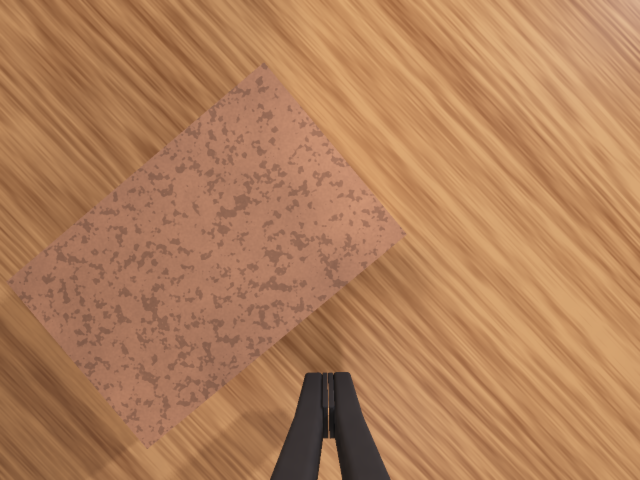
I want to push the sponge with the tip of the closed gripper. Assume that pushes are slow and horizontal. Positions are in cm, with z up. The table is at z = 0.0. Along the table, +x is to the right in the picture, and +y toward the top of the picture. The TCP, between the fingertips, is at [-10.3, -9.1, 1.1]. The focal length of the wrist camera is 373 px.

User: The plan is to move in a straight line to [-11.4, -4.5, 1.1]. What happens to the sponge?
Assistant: It slides, and turns counterclockwise by about 25° (seen from above).
